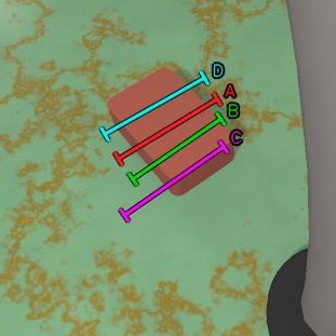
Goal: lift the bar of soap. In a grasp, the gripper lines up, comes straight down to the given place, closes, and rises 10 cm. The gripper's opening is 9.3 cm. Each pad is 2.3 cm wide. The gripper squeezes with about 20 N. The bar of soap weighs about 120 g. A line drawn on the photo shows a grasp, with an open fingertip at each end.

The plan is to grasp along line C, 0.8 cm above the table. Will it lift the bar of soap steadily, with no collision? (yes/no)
no
